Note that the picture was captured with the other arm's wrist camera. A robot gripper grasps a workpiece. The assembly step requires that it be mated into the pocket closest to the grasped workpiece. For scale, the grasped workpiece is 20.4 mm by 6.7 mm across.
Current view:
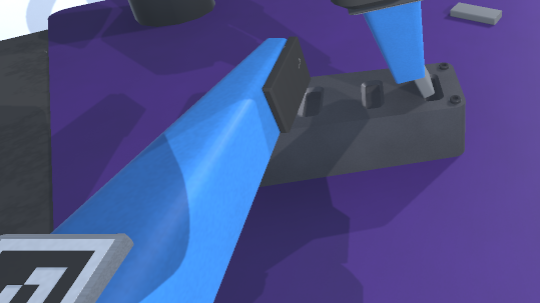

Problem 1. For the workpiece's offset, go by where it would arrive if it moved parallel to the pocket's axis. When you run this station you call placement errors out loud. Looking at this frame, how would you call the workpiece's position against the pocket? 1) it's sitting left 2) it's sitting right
1
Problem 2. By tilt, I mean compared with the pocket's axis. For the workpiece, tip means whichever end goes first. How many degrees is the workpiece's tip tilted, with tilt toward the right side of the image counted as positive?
21°
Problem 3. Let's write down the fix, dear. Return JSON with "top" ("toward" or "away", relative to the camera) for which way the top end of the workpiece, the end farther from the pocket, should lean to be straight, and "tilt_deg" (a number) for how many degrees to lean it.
{"top": "away", "tilt_deg": 4}
